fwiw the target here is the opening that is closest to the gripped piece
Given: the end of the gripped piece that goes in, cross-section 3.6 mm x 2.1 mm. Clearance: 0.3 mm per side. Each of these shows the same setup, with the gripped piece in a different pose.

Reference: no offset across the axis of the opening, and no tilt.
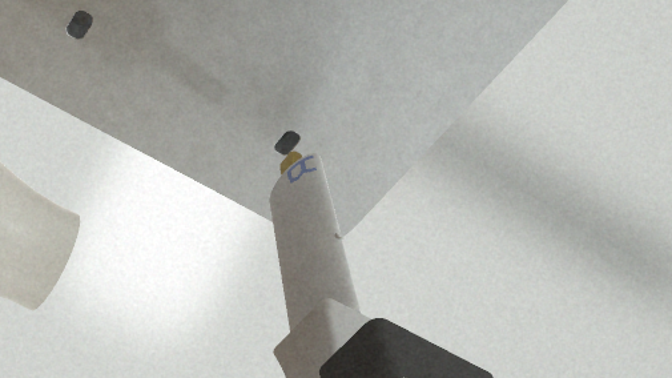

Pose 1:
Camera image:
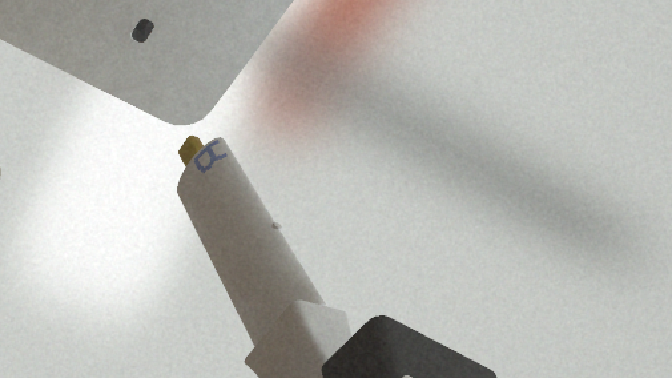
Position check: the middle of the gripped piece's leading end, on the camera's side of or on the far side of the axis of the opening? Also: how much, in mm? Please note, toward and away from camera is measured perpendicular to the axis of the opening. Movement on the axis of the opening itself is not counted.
4 mm to the far side

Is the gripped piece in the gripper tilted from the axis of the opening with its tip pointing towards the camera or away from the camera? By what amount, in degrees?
5.6 degrees towards

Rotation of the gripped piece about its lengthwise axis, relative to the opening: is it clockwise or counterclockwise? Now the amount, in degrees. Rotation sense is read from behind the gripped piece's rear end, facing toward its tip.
0.0 degrees

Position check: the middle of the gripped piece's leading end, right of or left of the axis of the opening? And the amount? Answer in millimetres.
5 mm right

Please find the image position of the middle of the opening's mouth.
(142, 30)

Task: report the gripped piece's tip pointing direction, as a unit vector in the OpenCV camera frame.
[-0.31, -0.59, 0.74]

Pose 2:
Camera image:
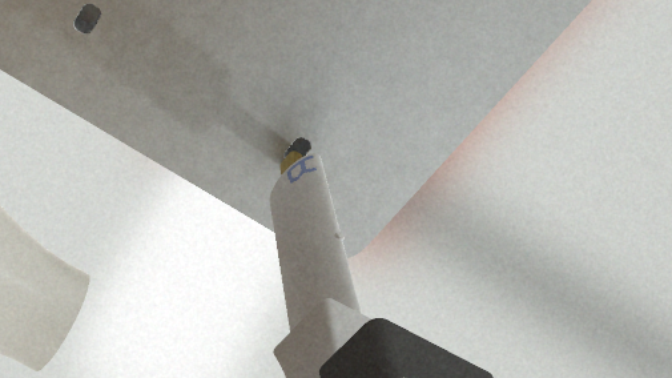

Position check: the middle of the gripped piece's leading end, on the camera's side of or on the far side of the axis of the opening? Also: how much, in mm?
1 mm to the far side

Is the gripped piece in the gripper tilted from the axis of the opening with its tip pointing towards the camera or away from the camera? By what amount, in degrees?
6.0 degrees towards

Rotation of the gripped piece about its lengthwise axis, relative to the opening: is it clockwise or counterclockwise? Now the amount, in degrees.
0.7 degrees counterclockwise

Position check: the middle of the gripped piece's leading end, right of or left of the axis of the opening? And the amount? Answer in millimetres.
1 mm left

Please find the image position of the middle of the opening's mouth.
(297, 150)

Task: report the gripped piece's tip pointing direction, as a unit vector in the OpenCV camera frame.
[0.00, -0.55, 0.84]
